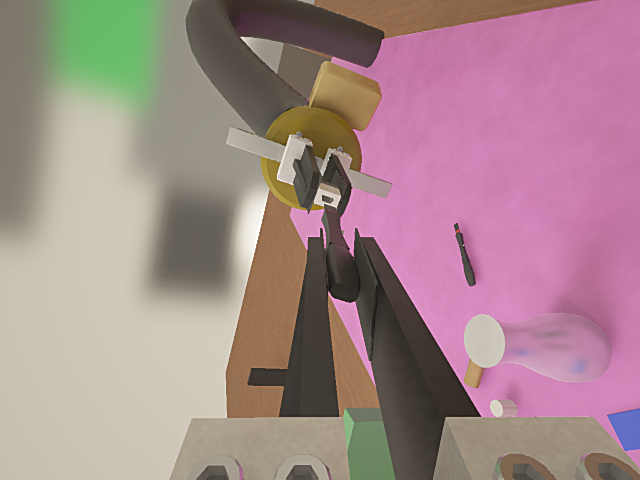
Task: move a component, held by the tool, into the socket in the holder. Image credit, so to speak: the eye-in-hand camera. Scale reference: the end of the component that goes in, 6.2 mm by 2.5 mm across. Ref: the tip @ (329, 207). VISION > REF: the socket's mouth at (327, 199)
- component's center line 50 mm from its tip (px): (336, 247)
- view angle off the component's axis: 17°
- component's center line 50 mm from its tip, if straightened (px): (336, 247)
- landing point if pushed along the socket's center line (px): (327, 199)
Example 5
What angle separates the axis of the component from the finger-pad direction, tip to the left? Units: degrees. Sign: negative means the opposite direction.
0
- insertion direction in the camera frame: [-0.01, -0.38, 0.93]
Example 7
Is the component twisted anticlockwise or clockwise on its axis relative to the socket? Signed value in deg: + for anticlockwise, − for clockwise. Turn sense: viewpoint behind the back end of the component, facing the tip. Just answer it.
0
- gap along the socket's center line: 14.8 mm
